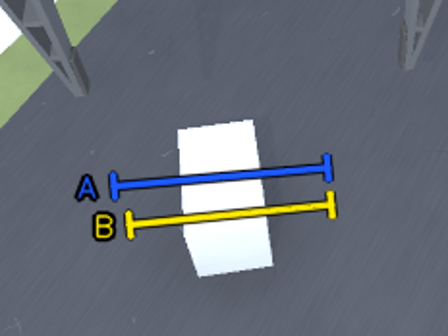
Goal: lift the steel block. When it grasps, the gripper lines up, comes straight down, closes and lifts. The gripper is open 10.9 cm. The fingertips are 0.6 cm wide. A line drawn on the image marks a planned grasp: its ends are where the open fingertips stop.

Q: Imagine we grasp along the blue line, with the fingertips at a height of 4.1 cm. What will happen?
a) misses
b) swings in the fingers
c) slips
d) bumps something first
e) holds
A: e
